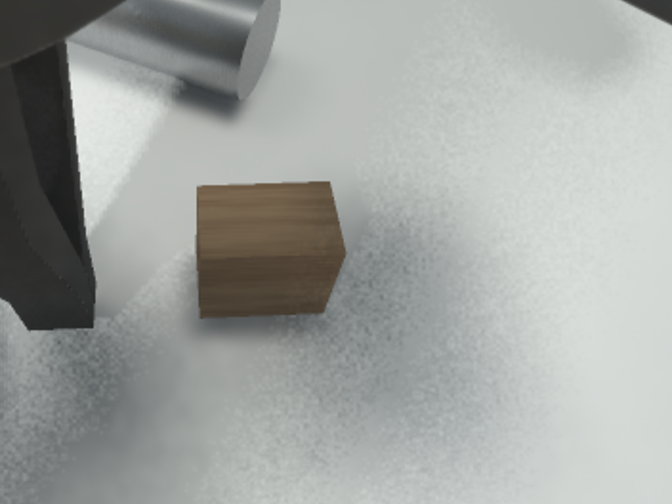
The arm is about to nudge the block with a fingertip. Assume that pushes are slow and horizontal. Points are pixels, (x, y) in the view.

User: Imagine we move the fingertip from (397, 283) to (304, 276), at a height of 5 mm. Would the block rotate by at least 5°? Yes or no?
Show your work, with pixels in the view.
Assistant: In the view, it goes mostly left.
The center of mass is at (262, 252). Projected to the push's height, it's at (258, 273).
The push's line passes through the center of mass.
Pushing left, through the center of mass, slides it with almost no turn.
Answer: No
